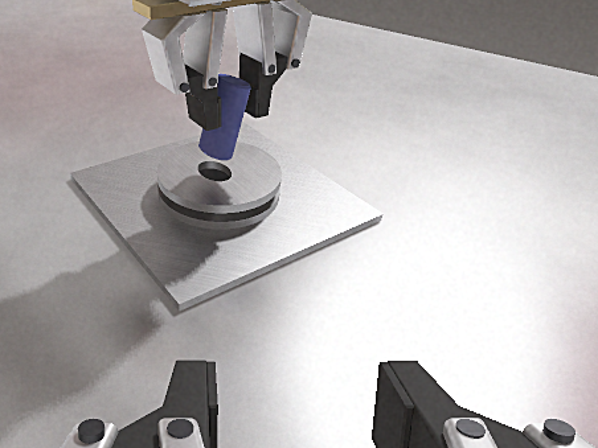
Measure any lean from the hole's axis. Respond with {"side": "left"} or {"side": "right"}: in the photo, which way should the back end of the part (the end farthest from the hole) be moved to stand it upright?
{"side": "left"}
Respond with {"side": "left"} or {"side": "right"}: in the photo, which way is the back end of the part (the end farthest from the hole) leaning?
{"side": "right"}
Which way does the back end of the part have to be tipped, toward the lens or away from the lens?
Toward the lens
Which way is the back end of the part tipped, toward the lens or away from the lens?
Away from the lens
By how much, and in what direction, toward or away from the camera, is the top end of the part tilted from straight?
11° away from the camera
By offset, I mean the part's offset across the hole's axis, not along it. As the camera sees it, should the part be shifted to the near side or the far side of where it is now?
the far side
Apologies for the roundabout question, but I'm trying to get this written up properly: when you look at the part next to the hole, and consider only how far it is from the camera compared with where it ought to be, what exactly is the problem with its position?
It's too close to the camera
